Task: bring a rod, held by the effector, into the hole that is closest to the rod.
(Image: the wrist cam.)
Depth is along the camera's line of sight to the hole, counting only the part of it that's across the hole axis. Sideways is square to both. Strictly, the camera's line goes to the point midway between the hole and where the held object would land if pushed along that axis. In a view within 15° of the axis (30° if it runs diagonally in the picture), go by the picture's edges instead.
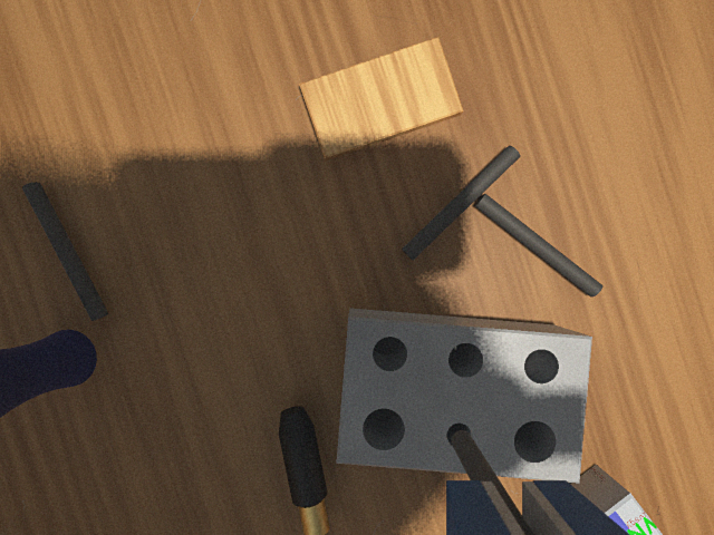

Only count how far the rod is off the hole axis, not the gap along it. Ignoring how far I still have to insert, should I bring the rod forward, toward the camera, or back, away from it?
I should bring it back.
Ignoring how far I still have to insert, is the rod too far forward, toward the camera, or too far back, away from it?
It's too far forward.
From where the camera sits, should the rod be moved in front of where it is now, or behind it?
behind
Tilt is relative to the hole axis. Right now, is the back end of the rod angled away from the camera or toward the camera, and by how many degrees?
Away from the camera, 2 degrees
